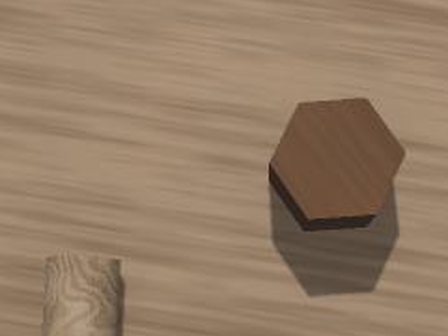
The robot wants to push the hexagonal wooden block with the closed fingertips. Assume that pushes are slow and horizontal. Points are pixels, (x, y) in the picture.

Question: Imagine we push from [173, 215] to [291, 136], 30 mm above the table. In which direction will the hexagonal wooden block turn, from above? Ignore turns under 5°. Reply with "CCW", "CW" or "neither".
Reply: CW
